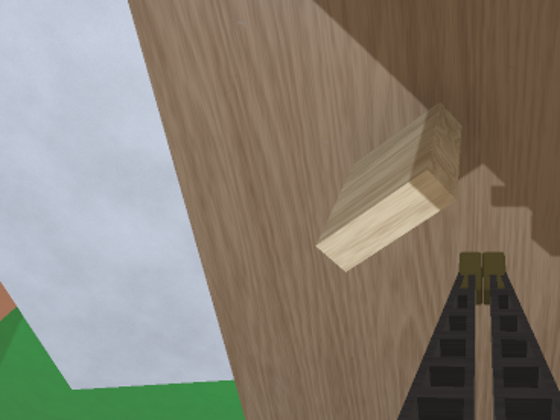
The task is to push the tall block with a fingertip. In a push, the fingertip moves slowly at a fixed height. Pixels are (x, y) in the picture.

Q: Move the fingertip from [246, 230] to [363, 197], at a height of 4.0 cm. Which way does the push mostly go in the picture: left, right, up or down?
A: right

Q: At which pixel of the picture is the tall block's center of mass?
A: [396, 179]

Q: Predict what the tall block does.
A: It slides along with almost no turn.
